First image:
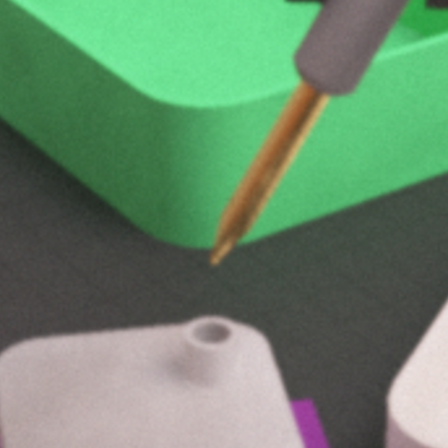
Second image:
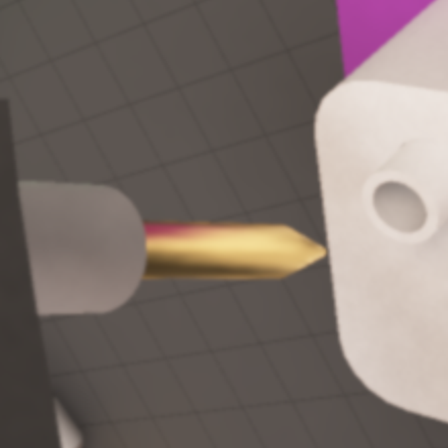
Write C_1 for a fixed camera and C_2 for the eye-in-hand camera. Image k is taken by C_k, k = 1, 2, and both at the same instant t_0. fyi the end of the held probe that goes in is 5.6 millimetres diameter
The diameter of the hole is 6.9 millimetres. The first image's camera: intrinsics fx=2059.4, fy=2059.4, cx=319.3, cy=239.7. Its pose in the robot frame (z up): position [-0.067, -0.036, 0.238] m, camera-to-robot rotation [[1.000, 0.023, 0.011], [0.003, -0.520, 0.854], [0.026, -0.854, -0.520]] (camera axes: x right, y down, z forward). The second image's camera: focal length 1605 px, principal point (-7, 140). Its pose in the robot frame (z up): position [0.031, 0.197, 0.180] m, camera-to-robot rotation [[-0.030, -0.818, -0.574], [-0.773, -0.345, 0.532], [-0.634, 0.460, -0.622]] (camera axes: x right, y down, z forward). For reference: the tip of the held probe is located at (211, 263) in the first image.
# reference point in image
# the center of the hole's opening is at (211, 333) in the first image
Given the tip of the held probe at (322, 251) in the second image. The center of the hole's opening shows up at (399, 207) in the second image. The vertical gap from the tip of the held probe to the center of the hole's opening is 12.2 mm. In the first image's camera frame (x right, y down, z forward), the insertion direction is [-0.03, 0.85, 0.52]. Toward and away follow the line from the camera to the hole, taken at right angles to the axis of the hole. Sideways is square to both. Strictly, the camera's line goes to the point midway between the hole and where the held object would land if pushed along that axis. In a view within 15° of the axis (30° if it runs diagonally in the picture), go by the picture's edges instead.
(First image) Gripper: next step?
Tilt the held probe's back end 29° left and 11° to the near side, pivoting on its leading end. Move the held probe 2.9 mm to the near side. Then slide it straight in.
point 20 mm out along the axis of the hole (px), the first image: (211, 232)
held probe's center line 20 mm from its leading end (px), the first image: (269, 164)
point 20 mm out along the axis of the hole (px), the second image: (309, 298)
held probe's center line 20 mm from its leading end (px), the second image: (212, 250)
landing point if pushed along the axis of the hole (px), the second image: (376, 198)
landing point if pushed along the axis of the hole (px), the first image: (211, 323)

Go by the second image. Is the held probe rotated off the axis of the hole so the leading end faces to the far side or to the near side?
far side
